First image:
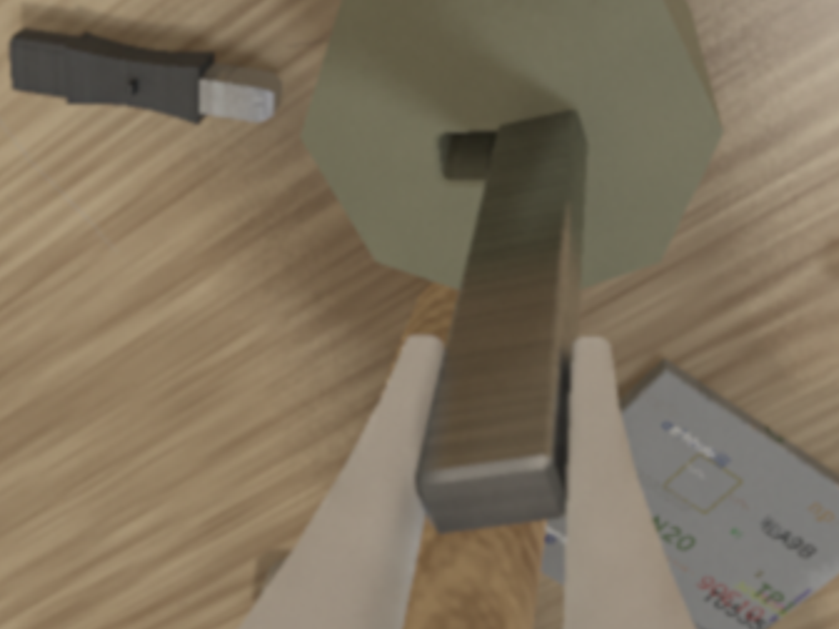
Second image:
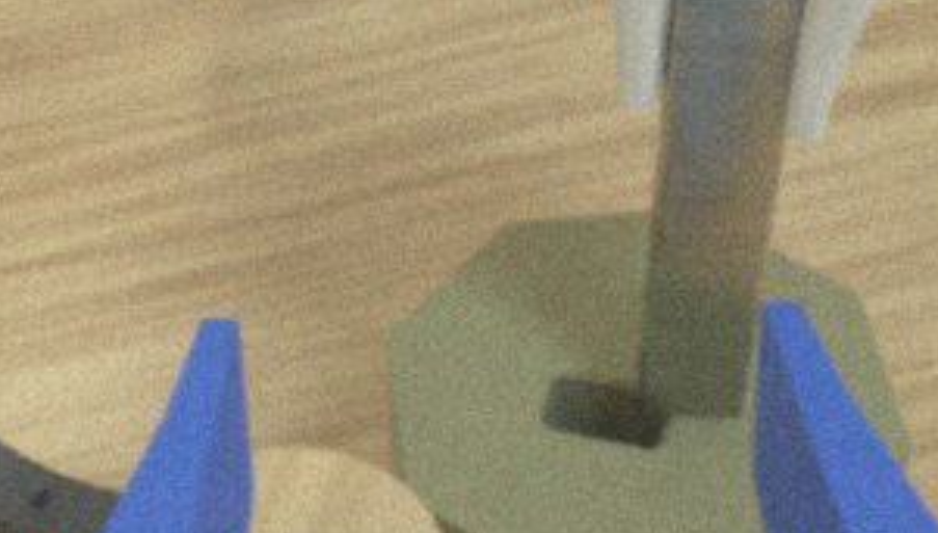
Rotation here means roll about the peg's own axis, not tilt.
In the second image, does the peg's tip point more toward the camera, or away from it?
away

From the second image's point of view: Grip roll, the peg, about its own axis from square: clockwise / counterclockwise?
counterclockwise

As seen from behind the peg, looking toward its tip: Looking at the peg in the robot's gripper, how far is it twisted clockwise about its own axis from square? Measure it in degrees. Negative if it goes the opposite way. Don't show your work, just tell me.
-13
